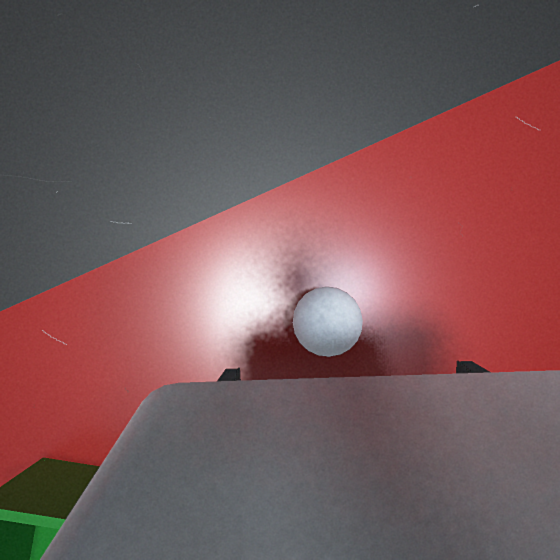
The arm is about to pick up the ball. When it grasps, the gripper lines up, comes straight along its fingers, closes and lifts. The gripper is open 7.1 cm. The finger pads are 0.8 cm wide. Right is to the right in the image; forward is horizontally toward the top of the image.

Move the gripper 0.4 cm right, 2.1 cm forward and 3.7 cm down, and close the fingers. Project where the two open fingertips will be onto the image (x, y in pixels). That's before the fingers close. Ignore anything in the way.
[260, 310] and [424, 305]

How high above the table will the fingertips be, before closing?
3.1 cm

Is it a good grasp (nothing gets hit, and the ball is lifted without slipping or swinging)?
No
